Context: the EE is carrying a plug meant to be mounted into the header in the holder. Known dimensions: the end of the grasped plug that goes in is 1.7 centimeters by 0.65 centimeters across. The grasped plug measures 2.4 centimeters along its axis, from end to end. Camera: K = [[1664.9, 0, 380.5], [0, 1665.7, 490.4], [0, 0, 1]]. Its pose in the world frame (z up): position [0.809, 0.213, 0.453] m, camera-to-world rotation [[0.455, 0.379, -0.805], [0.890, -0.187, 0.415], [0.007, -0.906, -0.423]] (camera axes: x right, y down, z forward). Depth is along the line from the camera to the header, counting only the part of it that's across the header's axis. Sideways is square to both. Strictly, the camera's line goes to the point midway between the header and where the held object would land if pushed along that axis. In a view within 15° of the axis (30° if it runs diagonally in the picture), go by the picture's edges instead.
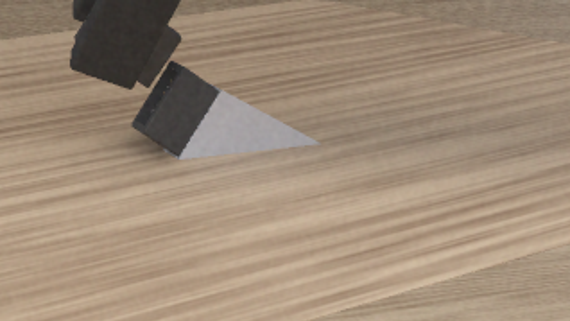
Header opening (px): (156, 96)

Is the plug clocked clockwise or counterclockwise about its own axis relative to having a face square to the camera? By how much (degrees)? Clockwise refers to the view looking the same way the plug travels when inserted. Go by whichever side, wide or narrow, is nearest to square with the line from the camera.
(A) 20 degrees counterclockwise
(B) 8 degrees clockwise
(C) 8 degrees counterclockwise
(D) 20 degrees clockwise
B
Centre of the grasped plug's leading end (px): (164, 61)

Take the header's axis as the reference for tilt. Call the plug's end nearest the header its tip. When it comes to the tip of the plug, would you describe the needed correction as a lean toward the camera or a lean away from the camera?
Away

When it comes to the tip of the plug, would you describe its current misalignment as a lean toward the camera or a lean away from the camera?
Toward
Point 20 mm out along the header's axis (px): (99, 57)
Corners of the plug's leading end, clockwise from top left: (179, 33), (182, 39), (148, 88), (146, 82)

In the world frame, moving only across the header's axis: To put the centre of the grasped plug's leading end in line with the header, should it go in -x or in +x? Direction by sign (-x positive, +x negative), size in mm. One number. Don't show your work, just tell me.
-3.5

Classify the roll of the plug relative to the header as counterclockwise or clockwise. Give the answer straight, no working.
Clockwise

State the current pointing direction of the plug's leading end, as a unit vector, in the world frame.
[0.16, 0.79, -0.60]
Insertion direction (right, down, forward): [0.71, 0.40, 0.59]
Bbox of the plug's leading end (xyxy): [146, 33, 182, 88]

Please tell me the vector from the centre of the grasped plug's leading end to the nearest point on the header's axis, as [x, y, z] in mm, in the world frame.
[3.5, -5.7, -7.5]
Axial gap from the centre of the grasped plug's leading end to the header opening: 2.2 mm
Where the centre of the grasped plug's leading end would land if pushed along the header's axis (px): (170, 65)

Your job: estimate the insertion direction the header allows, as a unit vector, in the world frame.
[0.00, 0.80, -0.60]

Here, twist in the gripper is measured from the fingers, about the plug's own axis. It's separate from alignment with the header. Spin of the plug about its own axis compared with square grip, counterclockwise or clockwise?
Counterclockwise
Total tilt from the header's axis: 9 degrees
